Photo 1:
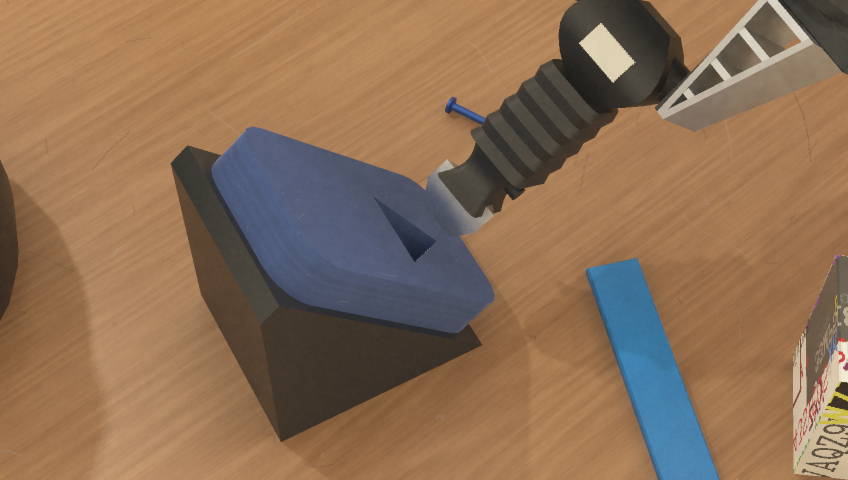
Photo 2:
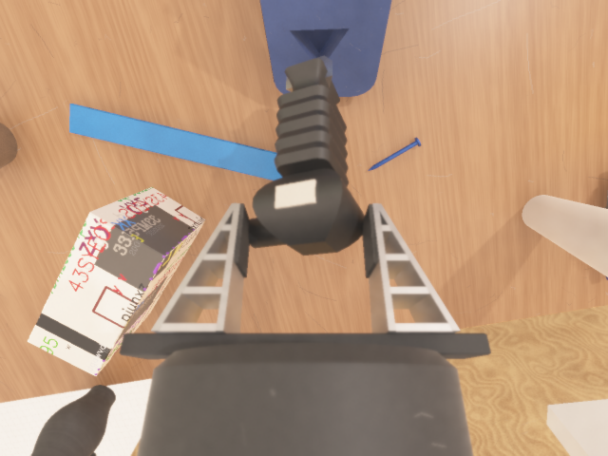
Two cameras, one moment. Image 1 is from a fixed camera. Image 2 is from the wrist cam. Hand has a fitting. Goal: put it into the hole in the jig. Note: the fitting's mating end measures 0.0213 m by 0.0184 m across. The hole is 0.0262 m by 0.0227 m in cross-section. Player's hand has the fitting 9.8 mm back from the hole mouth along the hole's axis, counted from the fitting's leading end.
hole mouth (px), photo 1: (408, 233)
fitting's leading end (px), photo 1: (440, 219)
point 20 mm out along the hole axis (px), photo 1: (454, 188)
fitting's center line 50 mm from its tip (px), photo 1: (563, 106)
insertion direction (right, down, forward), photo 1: [-0.68, 0.65, 0.34]
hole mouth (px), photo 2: (319, 44)
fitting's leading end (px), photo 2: (314, 65)
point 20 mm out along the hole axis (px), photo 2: (320, 77)
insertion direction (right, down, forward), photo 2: [0.00, -0.92, 0.39]
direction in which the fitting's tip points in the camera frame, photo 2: [0.01, -0.93, 0.37]
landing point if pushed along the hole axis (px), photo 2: (313, 50)
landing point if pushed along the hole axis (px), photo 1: (417, 241)

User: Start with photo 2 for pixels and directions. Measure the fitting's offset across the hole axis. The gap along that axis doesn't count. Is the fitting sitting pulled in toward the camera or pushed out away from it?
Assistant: Pushed out away from the camera, 2.8 mm.

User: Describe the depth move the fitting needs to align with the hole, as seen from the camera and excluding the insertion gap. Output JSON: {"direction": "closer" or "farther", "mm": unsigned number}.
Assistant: {"direction": "closer", "mm": 2.8}

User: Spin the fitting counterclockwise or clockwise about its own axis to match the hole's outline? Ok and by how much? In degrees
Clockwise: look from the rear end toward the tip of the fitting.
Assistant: clockwise, 20°

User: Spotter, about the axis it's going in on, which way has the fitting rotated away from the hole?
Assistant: Counterclockwise

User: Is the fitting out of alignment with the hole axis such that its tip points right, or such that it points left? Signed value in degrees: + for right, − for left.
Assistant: 1

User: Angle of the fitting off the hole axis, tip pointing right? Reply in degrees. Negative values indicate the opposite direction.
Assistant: 1

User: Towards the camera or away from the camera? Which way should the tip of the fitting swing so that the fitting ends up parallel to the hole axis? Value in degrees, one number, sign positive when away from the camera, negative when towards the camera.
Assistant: 1

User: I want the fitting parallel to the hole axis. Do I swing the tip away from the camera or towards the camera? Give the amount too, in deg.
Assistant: away, 1°

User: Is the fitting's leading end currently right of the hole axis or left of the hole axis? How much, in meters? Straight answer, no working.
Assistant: left, 0.0026 m

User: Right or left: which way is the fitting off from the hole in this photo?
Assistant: It's off to the left.
